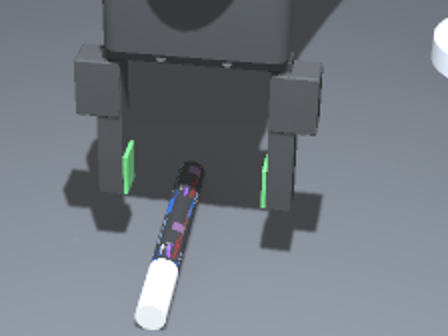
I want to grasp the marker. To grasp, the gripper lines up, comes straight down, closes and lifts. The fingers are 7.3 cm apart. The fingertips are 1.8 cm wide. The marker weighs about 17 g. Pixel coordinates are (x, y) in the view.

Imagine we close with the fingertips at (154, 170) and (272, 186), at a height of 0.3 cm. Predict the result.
It's held firmly, and lifts cleanly.
